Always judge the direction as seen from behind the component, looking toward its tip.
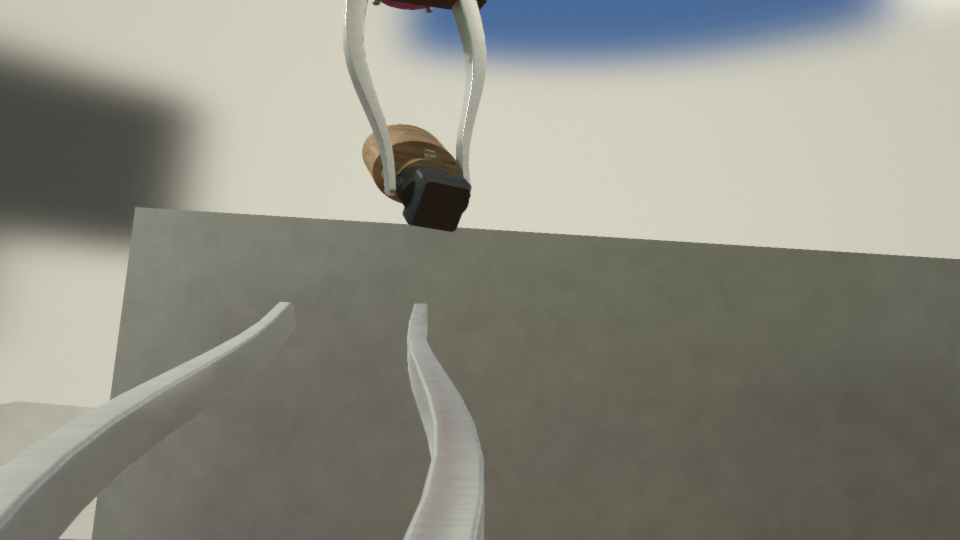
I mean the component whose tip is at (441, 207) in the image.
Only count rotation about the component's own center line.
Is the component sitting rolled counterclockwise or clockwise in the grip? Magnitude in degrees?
counterclockwise, 12 deg
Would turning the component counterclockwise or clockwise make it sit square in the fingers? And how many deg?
clockwise, 12 deg
